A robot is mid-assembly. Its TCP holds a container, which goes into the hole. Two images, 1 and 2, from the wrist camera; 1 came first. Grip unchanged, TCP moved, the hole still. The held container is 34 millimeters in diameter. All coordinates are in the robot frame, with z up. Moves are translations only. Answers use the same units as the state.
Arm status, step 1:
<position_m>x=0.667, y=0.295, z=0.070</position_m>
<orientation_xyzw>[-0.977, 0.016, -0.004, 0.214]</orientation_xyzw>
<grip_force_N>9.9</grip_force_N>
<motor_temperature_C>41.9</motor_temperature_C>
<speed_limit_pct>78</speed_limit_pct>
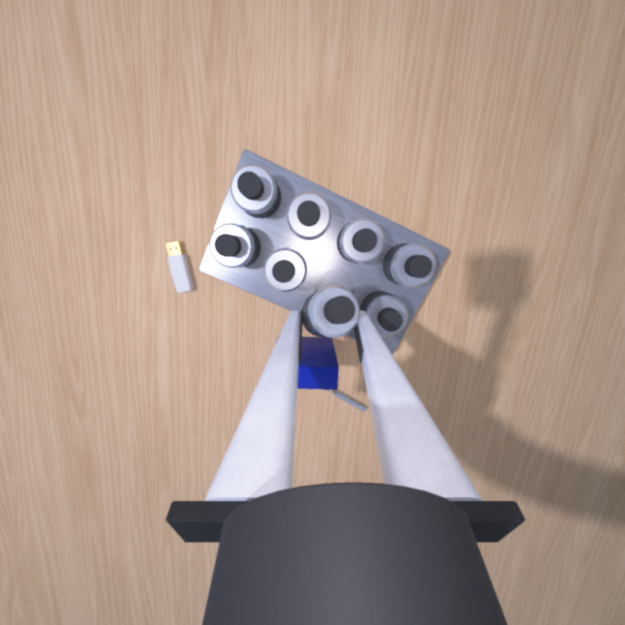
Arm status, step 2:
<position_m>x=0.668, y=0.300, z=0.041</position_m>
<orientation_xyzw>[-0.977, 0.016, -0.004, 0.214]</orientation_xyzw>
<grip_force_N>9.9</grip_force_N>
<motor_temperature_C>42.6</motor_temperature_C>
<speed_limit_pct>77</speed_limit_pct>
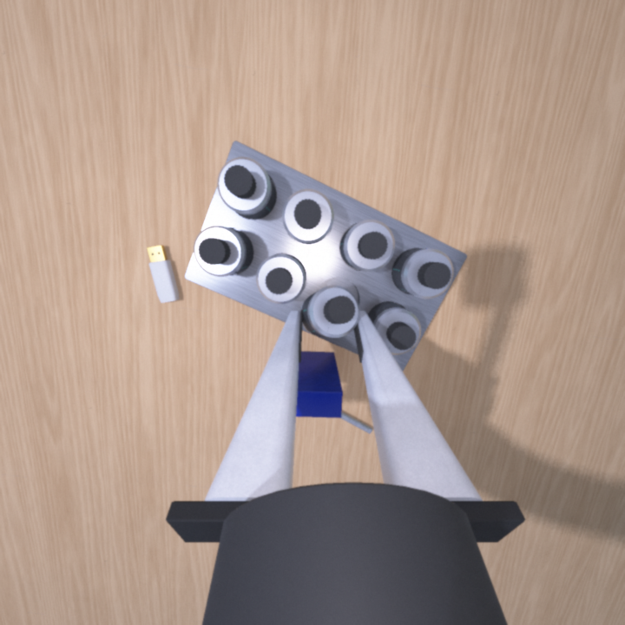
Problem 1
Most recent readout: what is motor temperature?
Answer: 42.6 C

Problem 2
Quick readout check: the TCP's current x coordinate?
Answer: 0.668 m

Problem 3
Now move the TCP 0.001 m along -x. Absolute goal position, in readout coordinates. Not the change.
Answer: x=0.667, y=0.300, z=0.041
